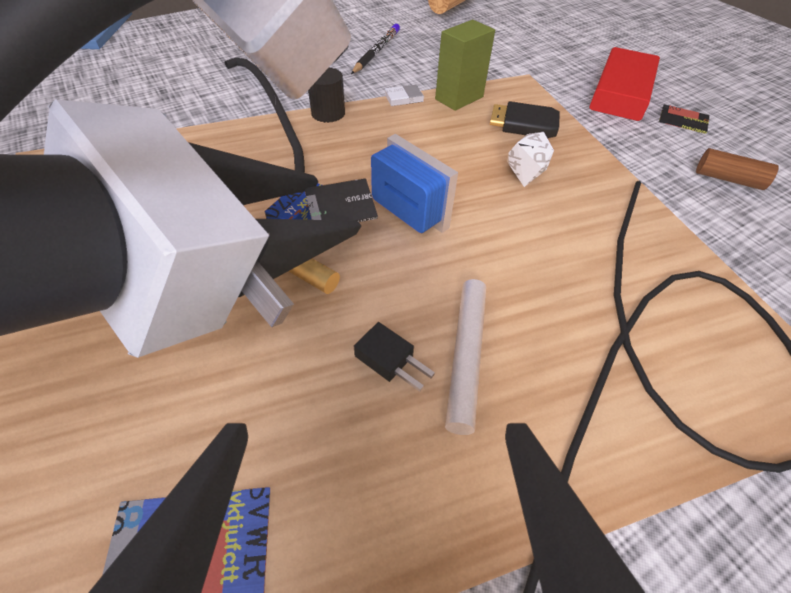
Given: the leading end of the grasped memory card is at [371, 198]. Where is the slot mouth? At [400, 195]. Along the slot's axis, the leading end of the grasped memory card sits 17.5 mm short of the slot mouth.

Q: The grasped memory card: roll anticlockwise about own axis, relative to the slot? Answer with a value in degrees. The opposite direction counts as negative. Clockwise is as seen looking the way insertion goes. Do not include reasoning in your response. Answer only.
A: -14
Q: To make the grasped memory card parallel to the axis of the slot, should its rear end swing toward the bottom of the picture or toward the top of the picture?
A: Down
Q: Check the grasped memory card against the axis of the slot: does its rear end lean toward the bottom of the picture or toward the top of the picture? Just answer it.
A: Up
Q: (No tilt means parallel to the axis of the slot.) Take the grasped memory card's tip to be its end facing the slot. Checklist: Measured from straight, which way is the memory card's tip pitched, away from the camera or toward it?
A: The tip is pitched 18° toward the camera.
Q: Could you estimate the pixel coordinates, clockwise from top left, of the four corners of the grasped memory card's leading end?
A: [366, 178], [378, 216], [377, 218], [365, 180]
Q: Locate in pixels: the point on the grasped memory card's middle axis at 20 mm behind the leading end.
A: [333, 204]
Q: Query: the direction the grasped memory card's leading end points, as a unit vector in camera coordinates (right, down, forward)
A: [0.96, -0.21, 0.20]
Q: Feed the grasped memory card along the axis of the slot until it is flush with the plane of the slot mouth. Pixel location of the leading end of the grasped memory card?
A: [396, 183]
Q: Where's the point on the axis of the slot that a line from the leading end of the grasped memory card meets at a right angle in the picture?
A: [376, 209]
